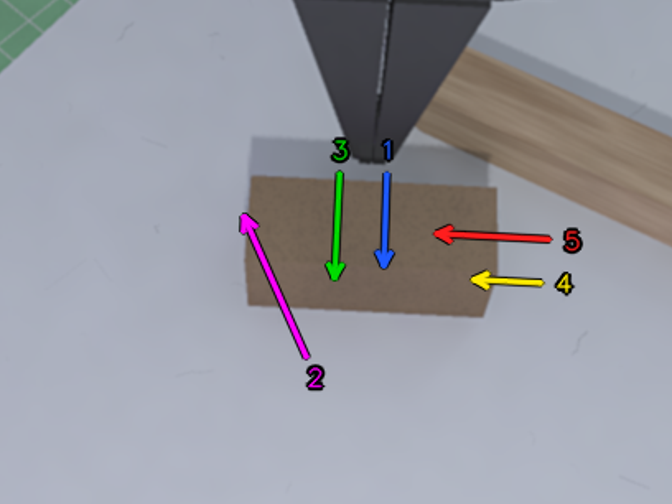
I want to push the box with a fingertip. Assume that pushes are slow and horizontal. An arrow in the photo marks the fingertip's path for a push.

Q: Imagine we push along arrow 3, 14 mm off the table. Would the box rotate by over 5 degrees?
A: Yes.
